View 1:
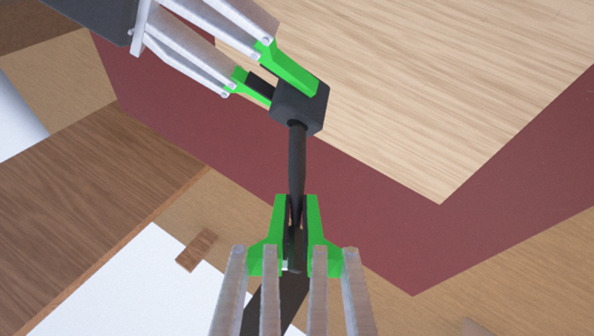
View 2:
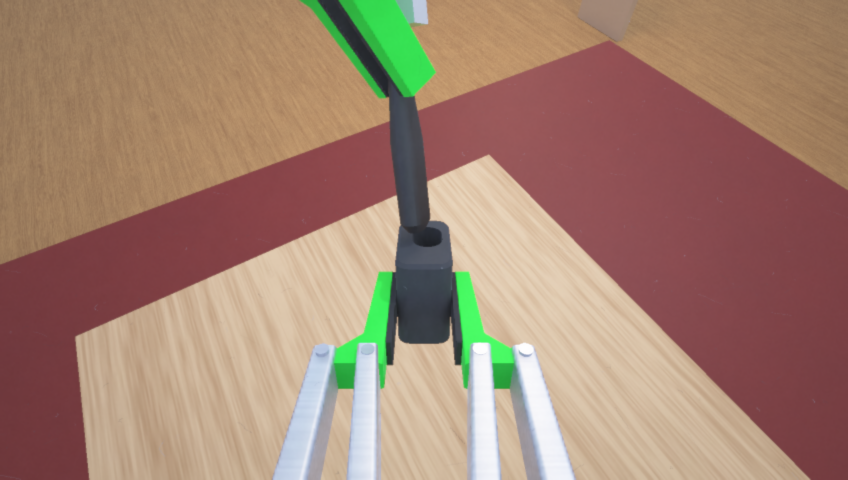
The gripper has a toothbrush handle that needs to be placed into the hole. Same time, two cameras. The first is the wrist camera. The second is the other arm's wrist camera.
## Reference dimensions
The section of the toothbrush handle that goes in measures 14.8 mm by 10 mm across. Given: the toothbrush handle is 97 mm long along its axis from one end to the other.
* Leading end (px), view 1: (297,127)
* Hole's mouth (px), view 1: (297,125)
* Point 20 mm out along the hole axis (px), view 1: (291,148)
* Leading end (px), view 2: (416,229)
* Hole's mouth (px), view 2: (427,236)
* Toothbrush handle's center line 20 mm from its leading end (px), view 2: (411,182)
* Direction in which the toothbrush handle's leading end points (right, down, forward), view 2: [0.10, 0.93, 0.35]
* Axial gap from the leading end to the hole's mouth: 4 mm
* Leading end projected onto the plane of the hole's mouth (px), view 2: (416,238)
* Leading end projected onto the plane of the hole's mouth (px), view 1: (299,122)
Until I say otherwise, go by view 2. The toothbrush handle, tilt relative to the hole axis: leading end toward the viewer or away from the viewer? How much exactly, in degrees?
9° toward
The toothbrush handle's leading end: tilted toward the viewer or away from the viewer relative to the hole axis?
Toward
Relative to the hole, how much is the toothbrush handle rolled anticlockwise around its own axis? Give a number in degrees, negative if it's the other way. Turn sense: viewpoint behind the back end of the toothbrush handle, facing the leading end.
-29
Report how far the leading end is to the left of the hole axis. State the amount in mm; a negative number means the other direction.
4
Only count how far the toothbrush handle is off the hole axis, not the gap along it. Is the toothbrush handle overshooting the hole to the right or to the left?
left
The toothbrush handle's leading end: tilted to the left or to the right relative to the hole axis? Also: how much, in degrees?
6° right
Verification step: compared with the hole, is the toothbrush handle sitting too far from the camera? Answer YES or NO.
NO
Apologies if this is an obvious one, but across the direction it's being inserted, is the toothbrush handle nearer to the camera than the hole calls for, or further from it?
nearer
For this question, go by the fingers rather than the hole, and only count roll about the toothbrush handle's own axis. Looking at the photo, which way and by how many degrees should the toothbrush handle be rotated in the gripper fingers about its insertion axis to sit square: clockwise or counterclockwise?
clockwise, 26°
